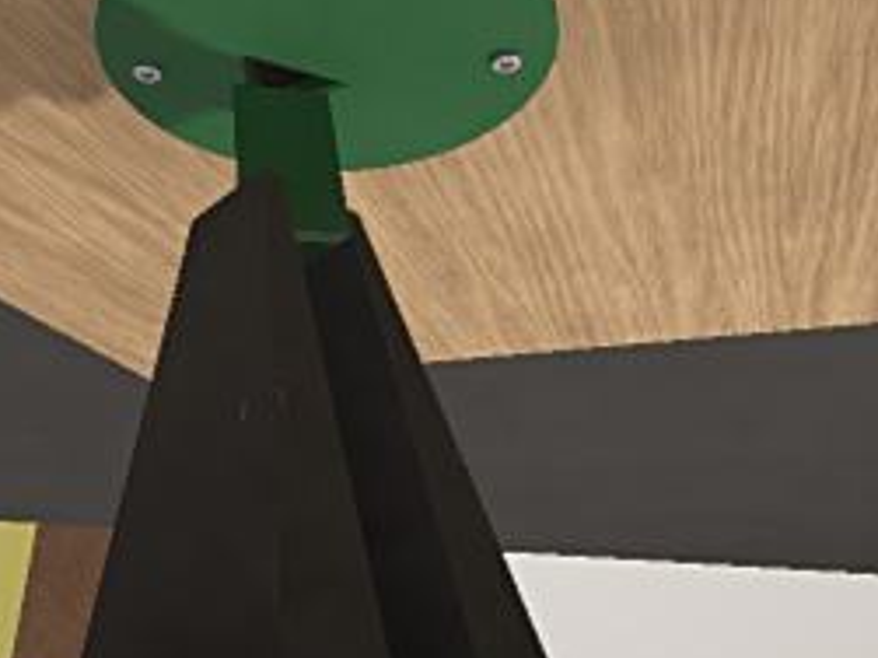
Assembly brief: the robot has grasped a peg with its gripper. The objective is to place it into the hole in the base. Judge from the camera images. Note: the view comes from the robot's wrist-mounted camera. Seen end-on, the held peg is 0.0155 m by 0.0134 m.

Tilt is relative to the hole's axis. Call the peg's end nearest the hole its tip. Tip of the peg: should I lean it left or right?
Right.

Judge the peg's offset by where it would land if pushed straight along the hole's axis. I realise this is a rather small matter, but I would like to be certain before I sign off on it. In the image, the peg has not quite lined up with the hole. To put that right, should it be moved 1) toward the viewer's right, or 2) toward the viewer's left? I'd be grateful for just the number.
1

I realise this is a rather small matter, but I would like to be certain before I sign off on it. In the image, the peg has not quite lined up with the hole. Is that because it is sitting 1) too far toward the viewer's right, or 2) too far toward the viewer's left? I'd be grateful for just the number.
2

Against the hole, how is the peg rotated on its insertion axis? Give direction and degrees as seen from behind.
Anticlockwise 10.1°

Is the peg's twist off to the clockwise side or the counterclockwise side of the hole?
counterclockwise

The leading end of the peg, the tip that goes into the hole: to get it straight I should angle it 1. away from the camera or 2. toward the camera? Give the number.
2

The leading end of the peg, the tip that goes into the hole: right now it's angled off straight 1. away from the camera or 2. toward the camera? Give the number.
1

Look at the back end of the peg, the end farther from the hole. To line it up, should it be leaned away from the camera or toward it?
Away
